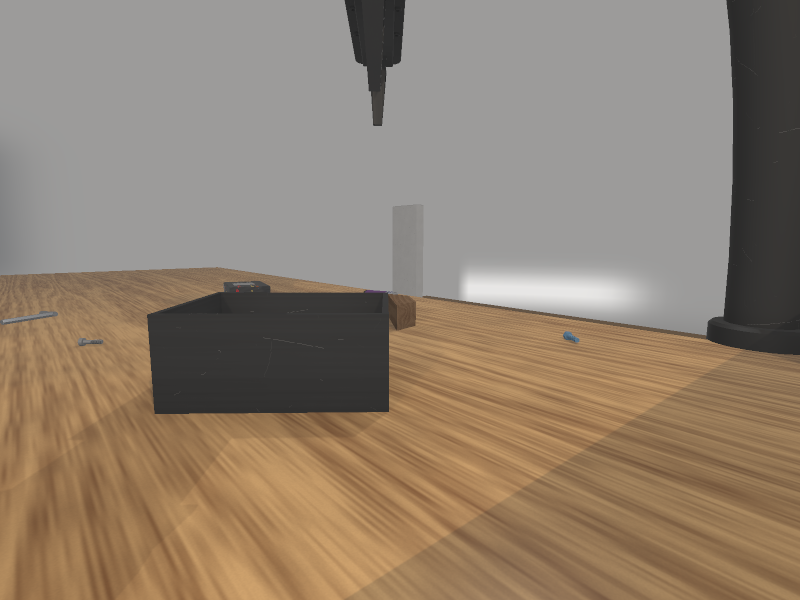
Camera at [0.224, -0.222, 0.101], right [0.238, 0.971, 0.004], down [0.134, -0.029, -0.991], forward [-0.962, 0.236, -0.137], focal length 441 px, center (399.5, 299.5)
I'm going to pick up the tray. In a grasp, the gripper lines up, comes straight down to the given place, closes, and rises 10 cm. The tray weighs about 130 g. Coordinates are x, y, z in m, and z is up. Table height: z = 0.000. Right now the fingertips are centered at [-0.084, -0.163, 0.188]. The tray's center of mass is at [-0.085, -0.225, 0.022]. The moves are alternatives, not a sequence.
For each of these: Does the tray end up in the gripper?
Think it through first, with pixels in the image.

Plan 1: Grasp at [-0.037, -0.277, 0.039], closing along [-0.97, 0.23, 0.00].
Open fingertips: [220, 336] and [157, 371]
Their height above the table: 0.039 m
Way in: clear.
The fingers overlap it by 0.020 m from their tips.
Width at the pads: 0.004 m
Once gripped, the pads press on it head-on.
Weight: about 130 g
Center of mass: [290, 353], 0.065 m horizontally from the middle of where it's gripped
The pads can hold that.
Answer: Yes.

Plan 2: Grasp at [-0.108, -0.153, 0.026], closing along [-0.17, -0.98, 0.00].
Open fingertips: [335, 336] and [432, 335]
Their height above the table: 0.026 m
Way in: clear.
The fingers overlap it by 0.033 m from their tips.
Width at the pads: 0.003 m
Once gripped, the pads press on it head-on.
Weight: about 130 g
Center of mass: [290, 353], 0.076 m horizontally from the middle of where it's gripped
The pads can hold that.
Answer: Yes.

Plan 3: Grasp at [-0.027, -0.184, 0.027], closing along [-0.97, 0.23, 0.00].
Open fingertips: [365, 350] and [356, 387]
Their height above the table: 0.027 m
Way in: clear.
The fingers overlap it by 0.032 m from their tips.
Width at the pads: 0.003 m
Once gripped, the pads press on it head-on.
Weight: about 130 g
Center of mass: [290, 353], 0.073 m horizontally from the middle of where it's gripped
The pads can hold that.
Answer: Yes.

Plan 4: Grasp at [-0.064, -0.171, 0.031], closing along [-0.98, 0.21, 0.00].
Open fingertips: [373, 332] and [369, 359]
Their height above the table: 0.031 m
Way in: a finger hits the tray at [363, 314].
Answer: No.

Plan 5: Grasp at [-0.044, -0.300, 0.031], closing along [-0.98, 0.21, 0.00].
Open fingertips: [184, 346] and [111, 385]
Their height above the table: 0.031 m
Way in: a finger hits the tray at [182, 305].
Answer: No.

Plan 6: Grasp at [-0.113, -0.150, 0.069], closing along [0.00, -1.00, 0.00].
Open fingertips: [338, 281] and [433, 280]
Their height above the table: 0.069 m
Way in: clear.
Between the pads: nothing. They close 0.010 m short of it.
Answer: No.

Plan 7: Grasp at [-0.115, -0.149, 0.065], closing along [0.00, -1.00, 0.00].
Open fingertips: [339, 286] and [433, 284]
Their height above the table: 0.065 m
Way in: clear.
Between the pads: nothing. They close 0.006 m short of it.
Answer: No.
